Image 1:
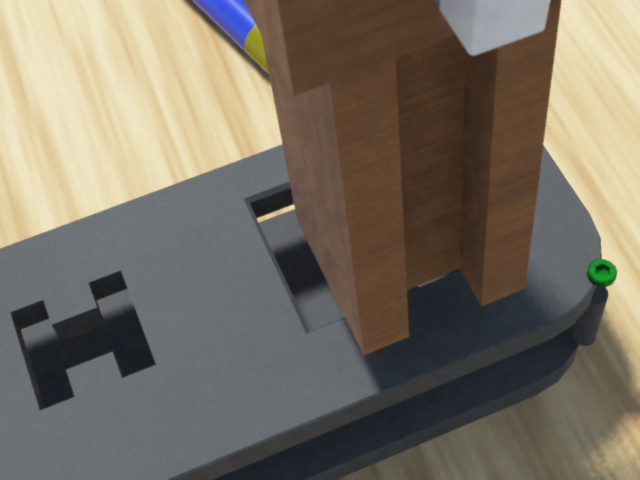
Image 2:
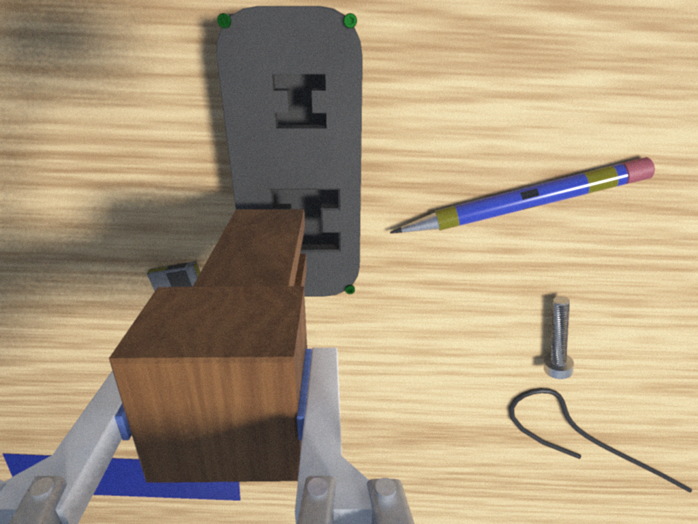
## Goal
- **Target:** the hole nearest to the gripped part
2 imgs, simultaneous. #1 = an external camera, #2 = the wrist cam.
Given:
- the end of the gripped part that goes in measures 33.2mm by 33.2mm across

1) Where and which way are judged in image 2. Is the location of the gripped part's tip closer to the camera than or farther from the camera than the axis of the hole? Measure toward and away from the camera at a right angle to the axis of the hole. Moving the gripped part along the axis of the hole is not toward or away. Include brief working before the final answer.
Image 2: tip at [272, 240], hole at [305, 221]
Image 1: tip at [407, 253], hole at [353, 232]
Let g be the gap along the axis, d the offset away from image 2's camera, and s the offset to the right in image 2
s ≈ -14.0 mm
In image 2 it looks 12.5 mm out along the axis: 0.41 g + 0.91 d + 0.06 s = 12.5
In image 1 it looks -4.7 mm out along the axis: 0.54 g + 0.05 d + 0.84 s = -4.7
Solving: g = 12.2 mm, d = 9.2 mm
So: farther

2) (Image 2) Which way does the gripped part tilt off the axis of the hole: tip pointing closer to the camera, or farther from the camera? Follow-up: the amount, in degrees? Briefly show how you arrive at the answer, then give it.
Tip at [272, 240]
50 mm back along its center line: [256, 291]
If it were straight, that would be at [255, 294]
The difference has a component of 2.4 px closer to the camera
At about 2.04 px/mm, that's 2.4 / 2.04 = 1.2 mm
Its tail end leans asin(1.2 / 50) = 1° that way, so its tip points farther from the camera
So: farther, 1°

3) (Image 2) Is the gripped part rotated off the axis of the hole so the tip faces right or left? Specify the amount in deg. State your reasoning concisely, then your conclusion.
Tip at [272, 240]
50 mm back along its center line: [256, 291]
If it were straight, that would be at [255, 294]
The difference has a component of 0.2 px right
At about 2.48 px/mm, that's 0.2 / 2.48 = 0.1 mm
Its tail end leans asin(0.1 / 50) = 0° that way
So: 0°
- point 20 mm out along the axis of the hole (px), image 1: [349, 177]
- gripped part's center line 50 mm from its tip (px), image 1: [400, 85]
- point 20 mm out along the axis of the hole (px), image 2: [302, 238]
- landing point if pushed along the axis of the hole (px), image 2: [275, 230]
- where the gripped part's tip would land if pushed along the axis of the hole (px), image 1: [407, 284]

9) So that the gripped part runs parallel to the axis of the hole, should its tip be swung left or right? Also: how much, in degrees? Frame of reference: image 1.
left, 1°

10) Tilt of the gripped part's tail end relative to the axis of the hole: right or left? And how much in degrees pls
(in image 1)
left, 1°
